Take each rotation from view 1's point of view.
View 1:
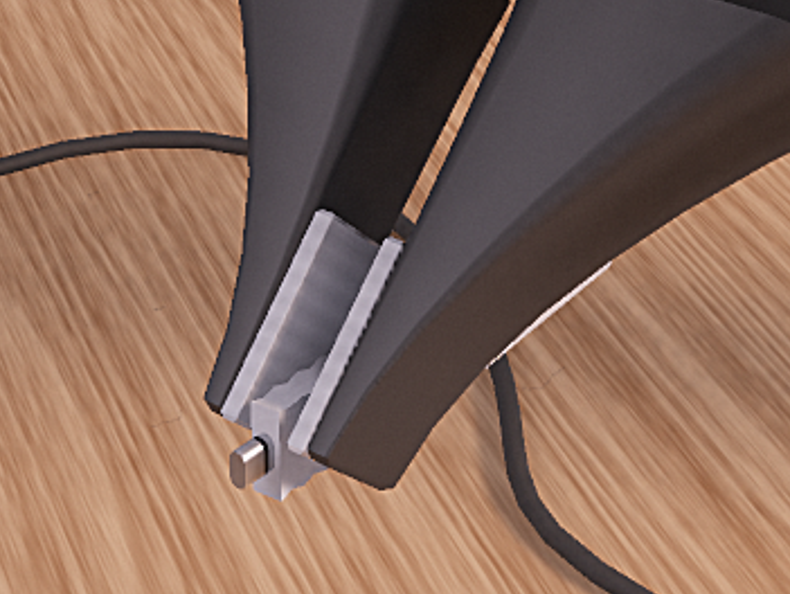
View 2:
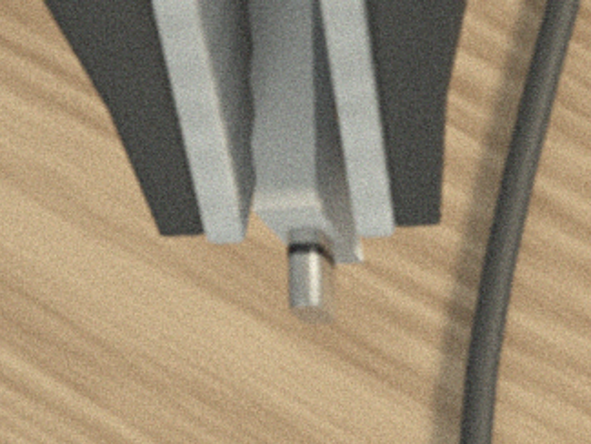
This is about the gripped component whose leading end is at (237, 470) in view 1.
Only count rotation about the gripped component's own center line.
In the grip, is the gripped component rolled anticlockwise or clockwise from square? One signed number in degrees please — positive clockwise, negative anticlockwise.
-6.1
